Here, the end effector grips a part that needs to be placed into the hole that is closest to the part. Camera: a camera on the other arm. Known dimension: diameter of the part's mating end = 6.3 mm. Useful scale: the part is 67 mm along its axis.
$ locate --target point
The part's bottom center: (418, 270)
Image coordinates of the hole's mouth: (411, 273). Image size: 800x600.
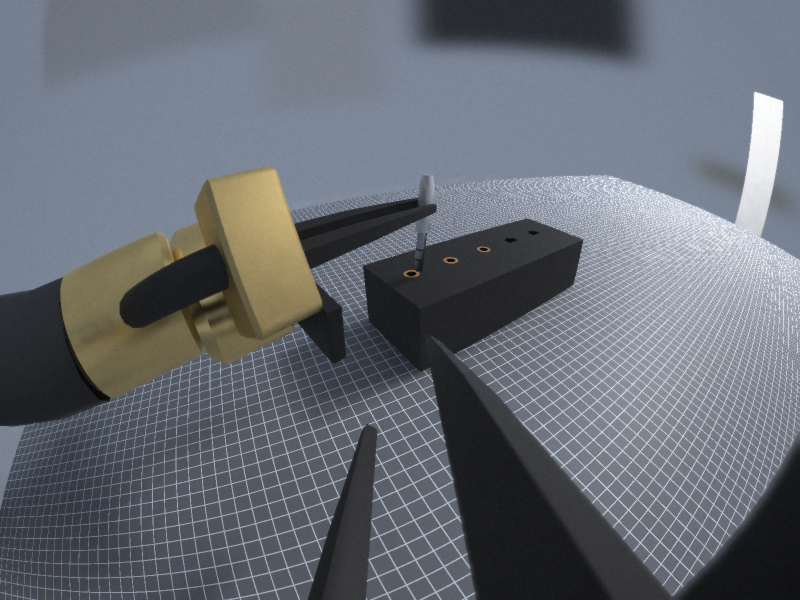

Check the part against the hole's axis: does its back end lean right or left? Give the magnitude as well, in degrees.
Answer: 6° right
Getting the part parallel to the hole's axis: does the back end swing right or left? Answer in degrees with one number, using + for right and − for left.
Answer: -6
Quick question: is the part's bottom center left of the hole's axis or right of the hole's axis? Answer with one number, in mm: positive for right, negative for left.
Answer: 4.8
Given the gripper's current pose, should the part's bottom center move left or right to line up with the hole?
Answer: left
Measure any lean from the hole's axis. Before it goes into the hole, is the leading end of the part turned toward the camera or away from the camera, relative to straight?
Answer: away
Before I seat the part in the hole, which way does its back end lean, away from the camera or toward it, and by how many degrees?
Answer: Toward the camera, by 3 degrees.
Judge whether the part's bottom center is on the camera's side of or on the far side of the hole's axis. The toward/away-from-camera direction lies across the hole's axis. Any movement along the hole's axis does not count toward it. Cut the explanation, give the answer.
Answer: camera's side
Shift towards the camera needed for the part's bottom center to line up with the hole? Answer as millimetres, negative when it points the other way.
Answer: -2.8
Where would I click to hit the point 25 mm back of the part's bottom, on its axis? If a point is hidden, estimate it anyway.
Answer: (421, 237)
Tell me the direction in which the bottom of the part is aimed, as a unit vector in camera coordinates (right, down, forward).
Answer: [-0.06, 0.82, 0.57]
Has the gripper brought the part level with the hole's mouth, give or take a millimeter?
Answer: no
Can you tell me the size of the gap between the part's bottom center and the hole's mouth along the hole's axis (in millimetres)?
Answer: 3.9
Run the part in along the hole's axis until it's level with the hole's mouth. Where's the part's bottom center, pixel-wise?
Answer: (418, 275)
